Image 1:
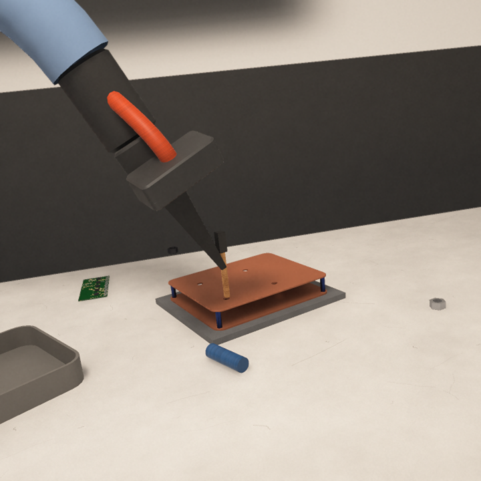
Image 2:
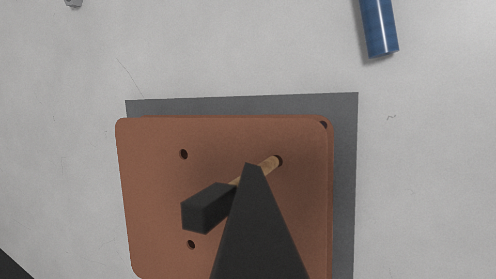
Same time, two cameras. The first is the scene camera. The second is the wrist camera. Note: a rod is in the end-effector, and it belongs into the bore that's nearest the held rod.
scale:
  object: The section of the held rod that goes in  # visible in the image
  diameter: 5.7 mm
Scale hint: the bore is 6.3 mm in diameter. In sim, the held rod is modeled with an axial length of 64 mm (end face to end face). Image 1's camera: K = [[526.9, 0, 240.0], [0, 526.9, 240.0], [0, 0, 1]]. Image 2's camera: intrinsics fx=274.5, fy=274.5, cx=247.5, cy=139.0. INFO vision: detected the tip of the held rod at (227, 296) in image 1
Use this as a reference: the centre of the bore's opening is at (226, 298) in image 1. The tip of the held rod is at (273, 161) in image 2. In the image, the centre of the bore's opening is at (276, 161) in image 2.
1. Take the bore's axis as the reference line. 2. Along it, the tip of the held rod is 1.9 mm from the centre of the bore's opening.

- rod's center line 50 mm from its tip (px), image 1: (221, 246)
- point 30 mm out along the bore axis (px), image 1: (222, 268)
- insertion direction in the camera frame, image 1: [0.10, 0.96, 0.27]
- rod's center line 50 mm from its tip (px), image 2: (218, 200)
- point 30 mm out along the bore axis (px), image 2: (250, 180)
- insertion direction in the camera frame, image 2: [0.43, -0.17, 0.89]
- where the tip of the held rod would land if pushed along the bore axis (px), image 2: (274, 160)
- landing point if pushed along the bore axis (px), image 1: (227, 298)
